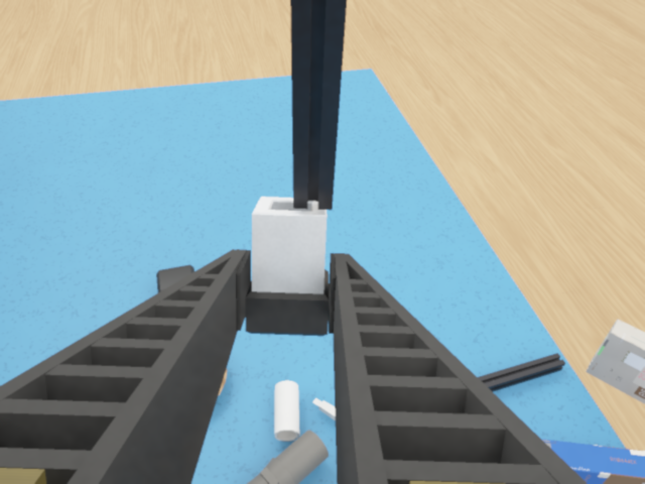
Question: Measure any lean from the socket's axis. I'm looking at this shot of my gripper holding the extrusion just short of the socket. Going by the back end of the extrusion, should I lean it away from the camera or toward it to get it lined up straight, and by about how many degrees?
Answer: Away from the camera, 34°

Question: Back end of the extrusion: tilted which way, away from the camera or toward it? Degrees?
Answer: Toward the camera, 34°

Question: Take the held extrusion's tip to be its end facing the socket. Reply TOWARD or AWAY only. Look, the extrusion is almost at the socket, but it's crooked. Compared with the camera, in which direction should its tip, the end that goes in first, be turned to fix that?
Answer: TOWARD

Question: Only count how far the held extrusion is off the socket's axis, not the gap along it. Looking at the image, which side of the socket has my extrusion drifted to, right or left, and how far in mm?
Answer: Right, 5.7 mm
